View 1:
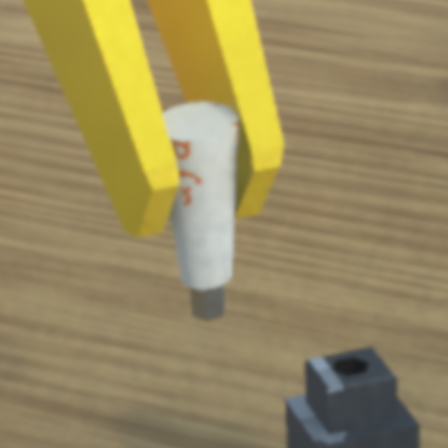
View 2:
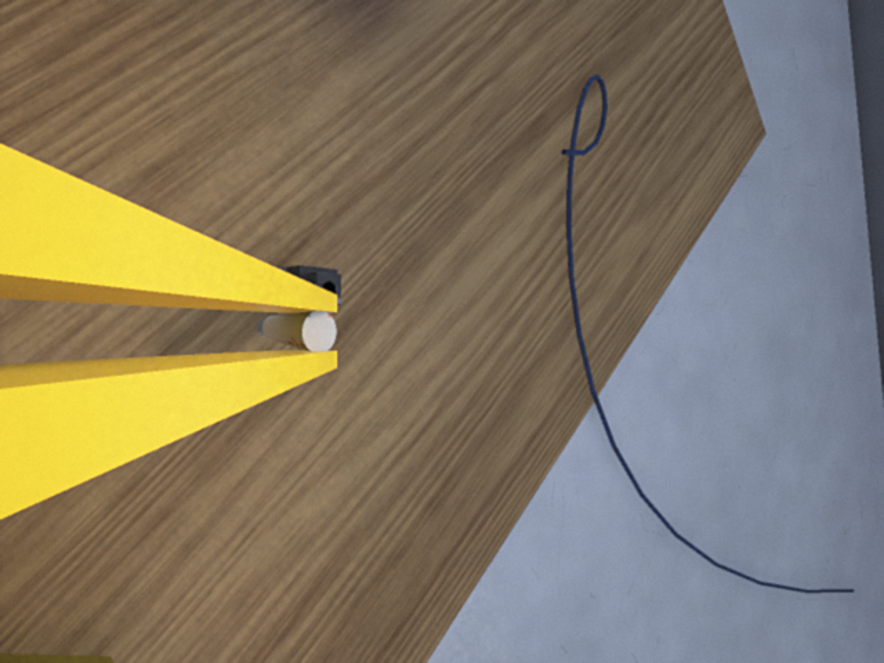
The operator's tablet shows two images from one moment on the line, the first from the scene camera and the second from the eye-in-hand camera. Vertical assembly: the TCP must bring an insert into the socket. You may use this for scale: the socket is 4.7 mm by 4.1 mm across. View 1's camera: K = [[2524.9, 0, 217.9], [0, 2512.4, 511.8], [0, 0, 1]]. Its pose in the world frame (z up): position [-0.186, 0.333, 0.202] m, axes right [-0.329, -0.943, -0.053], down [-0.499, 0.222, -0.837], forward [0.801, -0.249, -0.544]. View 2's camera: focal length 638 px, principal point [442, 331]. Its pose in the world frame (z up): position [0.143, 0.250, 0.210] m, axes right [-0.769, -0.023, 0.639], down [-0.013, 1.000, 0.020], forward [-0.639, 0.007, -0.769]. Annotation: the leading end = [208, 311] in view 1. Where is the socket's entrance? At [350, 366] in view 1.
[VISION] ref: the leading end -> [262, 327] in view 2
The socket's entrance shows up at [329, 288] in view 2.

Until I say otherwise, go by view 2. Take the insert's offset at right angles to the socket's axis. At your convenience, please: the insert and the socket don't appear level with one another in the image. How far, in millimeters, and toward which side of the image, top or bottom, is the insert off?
Toward the bottom, 9.9 mm
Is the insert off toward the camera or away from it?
toward
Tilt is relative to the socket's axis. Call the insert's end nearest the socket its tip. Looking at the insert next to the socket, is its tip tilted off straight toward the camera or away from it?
Its tip is tilted off toward the camera.
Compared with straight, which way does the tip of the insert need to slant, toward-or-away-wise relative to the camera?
Away from the camera
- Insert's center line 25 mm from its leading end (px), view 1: [196, 131]
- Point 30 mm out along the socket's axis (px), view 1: [343, 132]
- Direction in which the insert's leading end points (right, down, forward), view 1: [0.05, 0.79, 0.61]
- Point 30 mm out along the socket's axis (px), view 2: [391, 284]
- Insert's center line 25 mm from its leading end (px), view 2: [316, 331]
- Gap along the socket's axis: 0.3 mm
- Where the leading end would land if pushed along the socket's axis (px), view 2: [262, 327]
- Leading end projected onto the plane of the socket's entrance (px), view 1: [208, 314]
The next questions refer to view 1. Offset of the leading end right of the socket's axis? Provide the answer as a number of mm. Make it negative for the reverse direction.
-16.6
